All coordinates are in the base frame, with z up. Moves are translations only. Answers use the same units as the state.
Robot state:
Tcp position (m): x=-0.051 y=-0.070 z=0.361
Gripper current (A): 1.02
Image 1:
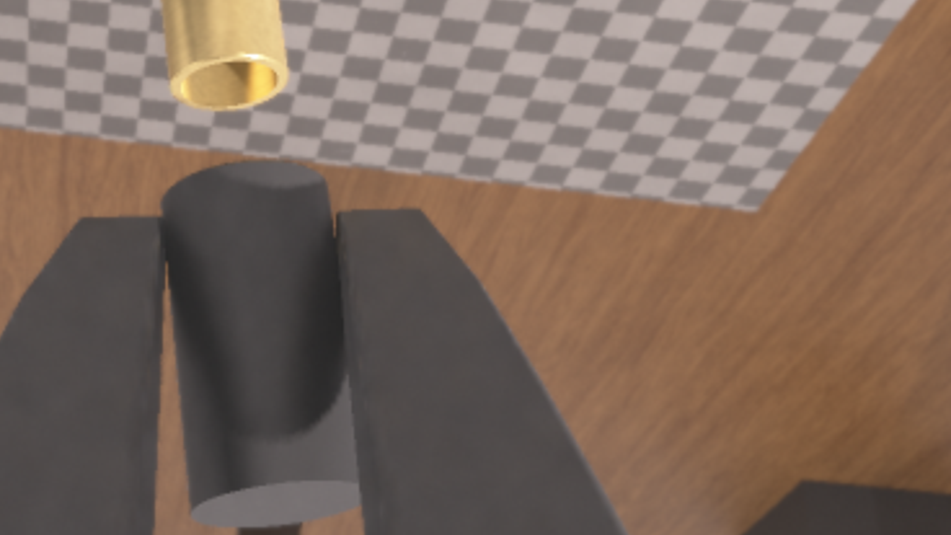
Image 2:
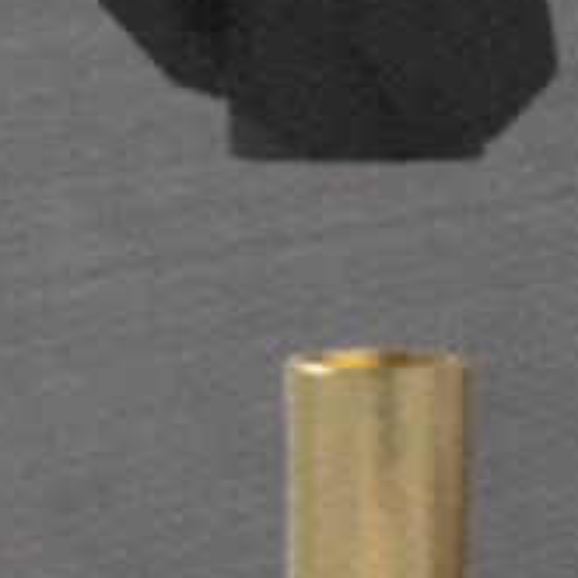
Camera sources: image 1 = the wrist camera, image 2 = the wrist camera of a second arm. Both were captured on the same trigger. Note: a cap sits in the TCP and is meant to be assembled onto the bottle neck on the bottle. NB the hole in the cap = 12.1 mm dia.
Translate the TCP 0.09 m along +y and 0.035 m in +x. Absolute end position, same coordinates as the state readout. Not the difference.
x=-0.016 y=0.020 z=0.361
